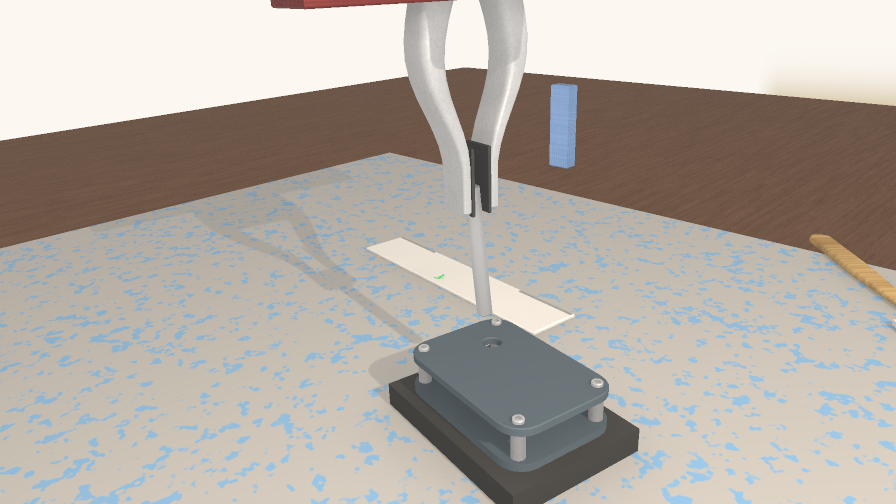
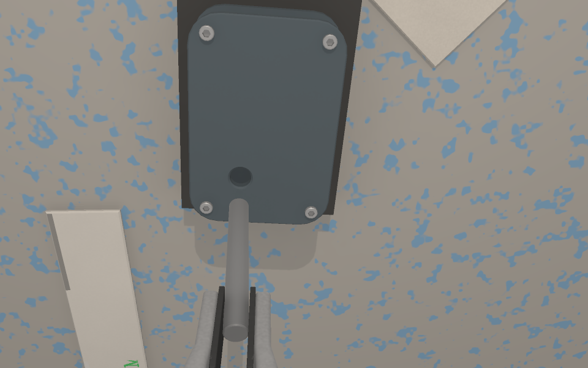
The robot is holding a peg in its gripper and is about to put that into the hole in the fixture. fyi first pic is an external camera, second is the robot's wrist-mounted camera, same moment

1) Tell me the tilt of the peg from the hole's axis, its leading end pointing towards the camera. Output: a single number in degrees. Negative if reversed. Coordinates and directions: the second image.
5
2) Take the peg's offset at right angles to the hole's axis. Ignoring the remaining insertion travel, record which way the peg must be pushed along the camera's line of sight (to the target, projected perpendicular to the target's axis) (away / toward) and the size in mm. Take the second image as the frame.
Toward, 4 mm
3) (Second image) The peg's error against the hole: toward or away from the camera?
Away
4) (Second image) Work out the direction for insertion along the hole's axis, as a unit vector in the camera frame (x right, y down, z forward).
[-0.05, -0.46, 0.89]
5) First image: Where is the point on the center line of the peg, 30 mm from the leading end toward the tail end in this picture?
(476, 238)
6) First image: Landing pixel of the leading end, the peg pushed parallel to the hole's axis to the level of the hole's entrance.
(485, 338)
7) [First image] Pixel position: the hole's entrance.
(492, 341)
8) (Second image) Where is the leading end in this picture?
(238, 205)
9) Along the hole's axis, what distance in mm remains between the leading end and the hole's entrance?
11 mm
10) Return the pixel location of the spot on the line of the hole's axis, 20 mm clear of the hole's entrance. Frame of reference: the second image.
(237, 210)
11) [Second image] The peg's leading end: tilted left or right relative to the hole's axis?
left
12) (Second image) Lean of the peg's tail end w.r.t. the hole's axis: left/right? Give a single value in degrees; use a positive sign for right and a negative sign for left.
2
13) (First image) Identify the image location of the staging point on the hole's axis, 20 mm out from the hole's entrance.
(491, 294)
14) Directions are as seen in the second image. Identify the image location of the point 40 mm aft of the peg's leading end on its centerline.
(236, 302)
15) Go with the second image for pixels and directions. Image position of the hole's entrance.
(240, 178)
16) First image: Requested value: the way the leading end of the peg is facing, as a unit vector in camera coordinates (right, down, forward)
[0.11, 0.94, 0.32]
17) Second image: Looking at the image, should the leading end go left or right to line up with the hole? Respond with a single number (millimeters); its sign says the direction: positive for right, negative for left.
0
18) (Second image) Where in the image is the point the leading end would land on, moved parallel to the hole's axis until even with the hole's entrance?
(240, 189)
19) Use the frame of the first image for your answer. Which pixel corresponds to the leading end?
(484, 313)
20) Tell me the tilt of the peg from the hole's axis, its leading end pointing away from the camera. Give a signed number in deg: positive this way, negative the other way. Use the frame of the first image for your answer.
-3
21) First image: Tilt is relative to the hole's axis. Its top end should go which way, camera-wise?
Toward the camera.
